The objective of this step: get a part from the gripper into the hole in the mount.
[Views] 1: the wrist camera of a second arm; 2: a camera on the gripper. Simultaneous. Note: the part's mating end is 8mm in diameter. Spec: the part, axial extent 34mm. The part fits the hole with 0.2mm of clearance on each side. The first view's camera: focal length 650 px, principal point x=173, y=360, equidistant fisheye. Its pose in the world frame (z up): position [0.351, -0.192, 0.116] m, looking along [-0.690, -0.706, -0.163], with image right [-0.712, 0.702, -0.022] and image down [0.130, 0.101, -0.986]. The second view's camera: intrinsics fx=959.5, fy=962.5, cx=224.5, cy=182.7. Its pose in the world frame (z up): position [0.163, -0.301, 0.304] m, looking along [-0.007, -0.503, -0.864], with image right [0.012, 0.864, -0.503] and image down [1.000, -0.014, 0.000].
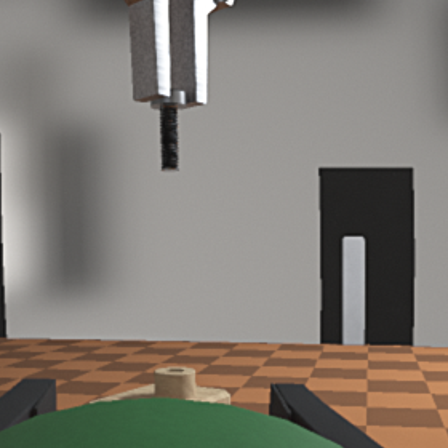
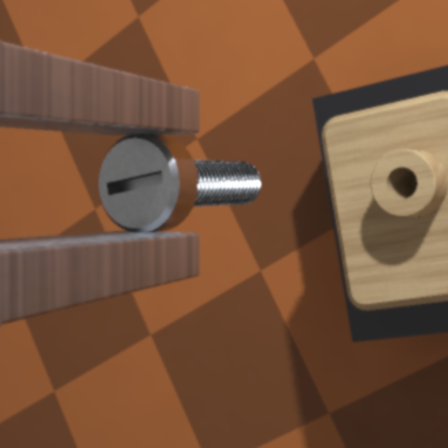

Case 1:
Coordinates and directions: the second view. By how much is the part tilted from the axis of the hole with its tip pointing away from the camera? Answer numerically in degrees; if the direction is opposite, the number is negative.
0
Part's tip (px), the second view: x=243, y=183
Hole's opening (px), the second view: x=402, y=183
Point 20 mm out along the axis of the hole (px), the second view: x=373, y=183
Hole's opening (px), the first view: x=174, y=370
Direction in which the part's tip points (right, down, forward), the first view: [0.02, 0.99, 0.16]
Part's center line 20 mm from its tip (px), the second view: x=183, y=183
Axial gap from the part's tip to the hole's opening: 0.084 m
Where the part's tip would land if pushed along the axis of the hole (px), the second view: x=401, y=183
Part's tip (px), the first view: x=170, y=170
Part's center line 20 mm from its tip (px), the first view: x=169, y=124
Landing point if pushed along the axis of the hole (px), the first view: x=174, y=370

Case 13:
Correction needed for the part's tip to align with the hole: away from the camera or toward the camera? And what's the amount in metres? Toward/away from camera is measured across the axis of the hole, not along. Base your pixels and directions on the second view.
0.000 m
